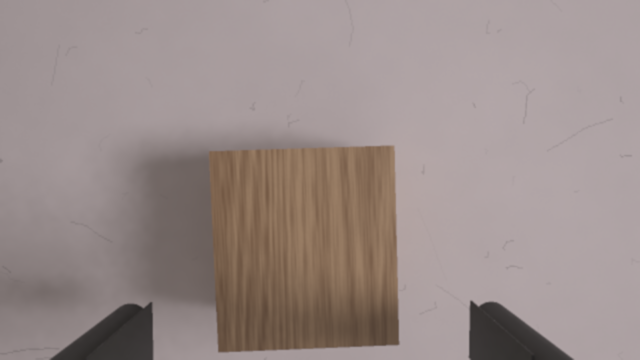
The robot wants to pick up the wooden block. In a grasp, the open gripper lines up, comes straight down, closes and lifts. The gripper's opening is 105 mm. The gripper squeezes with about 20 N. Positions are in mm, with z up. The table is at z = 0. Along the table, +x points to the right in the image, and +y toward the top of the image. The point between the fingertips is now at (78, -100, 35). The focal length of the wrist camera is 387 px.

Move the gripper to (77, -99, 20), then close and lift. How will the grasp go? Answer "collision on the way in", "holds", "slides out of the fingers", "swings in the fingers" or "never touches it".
holds

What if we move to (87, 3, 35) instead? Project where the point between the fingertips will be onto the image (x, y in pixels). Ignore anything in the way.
(339, 13)
